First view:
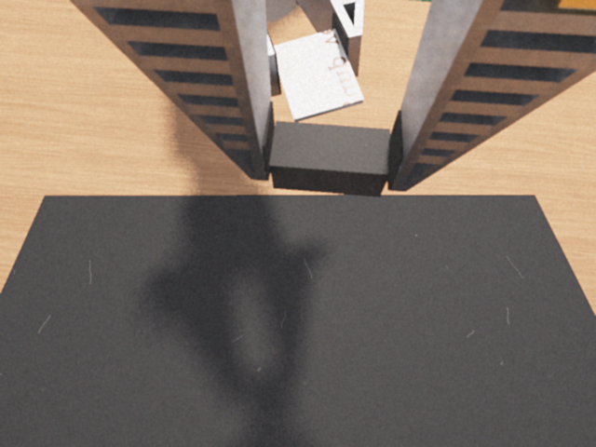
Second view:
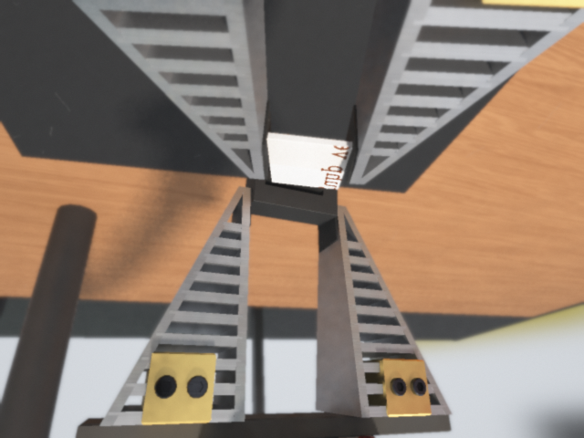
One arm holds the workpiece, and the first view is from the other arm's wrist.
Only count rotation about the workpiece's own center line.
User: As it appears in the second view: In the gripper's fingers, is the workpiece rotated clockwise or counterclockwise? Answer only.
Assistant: Clockwise
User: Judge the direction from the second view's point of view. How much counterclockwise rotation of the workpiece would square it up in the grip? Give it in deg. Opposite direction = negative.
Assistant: 4
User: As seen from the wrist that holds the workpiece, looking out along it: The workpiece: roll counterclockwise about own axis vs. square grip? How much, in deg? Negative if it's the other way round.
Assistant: -4
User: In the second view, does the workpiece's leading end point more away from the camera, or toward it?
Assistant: Away
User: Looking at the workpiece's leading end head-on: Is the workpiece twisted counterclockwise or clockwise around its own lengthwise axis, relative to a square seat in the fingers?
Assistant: Counterclockwise
